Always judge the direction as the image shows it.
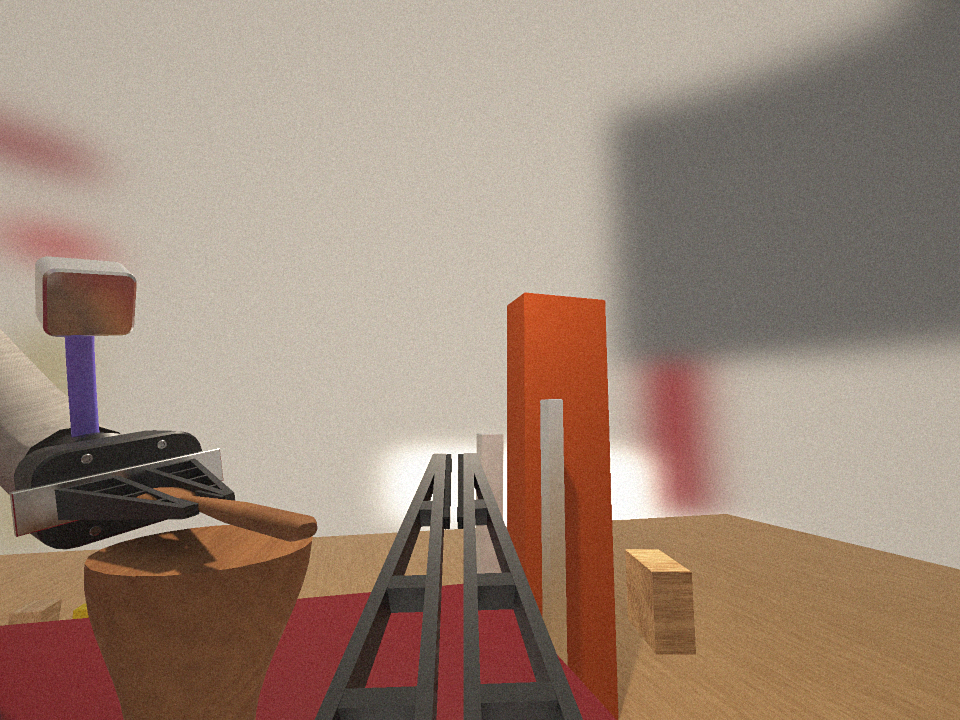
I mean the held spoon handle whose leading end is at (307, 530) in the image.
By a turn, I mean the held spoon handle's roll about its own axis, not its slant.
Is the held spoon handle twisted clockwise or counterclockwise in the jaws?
Clockwise
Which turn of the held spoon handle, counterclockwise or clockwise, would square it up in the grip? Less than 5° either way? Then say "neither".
Counterclockwise
